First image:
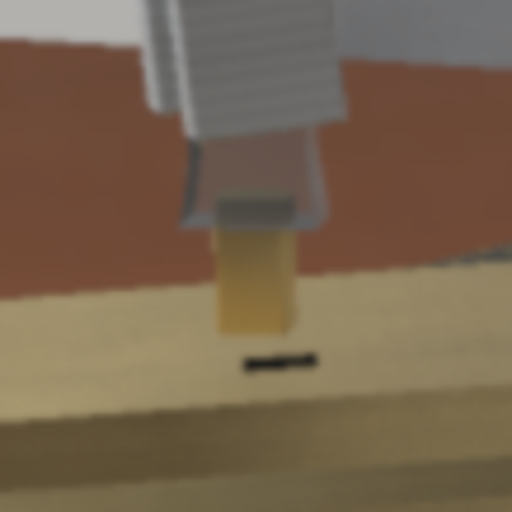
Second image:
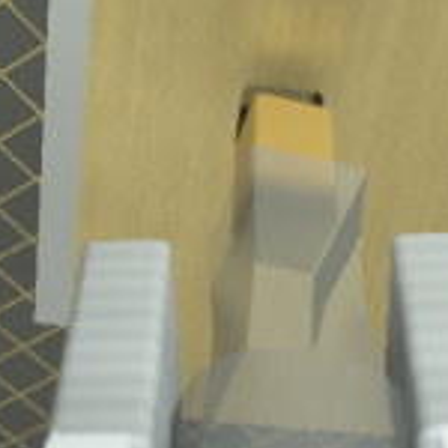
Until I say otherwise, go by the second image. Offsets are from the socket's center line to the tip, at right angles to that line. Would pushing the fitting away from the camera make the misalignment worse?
No
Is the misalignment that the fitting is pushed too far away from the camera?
No
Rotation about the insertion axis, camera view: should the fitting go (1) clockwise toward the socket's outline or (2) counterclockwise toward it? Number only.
2
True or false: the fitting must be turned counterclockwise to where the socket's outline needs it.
True
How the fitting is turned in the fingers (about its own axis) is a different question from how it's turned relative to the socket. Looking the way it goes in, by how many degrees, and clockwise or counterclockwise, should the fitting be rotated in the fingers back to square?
It should be rotated 19° counterclockwise back to square.
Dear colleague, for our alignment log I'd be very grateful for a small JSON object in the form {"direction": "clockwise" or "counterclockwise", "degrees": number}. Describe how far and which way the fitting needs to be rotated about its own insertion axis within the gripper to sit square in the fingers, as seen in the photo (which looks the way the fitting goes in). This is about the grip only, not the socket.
{"direction": "counterclockwise", "degrees": 19}
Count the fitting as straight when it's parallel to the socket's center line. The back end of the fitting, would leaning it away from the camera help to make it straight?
No
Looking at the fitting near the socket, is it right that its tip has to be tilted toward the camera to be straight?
No
